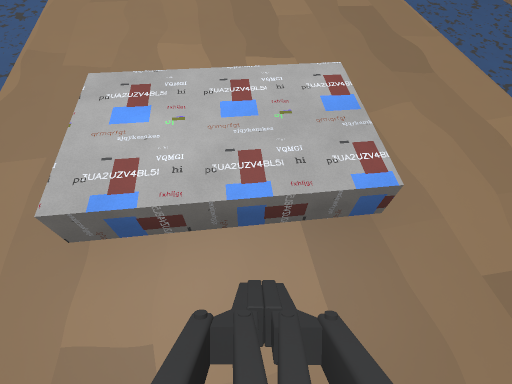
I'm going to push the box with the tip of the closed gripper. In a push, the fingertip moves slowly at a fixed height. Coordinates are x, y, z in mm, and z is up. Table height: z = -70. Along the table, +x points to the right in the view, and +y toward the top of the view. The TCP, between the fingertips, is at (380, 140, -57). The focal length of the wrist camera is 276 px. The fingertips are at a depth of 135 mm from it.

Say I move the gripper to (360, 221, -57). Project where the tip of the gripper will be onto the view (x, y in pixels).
(228, 166)

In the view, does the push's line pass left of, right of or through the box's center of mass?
Through it

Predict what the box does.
It slides along with almost no turn.
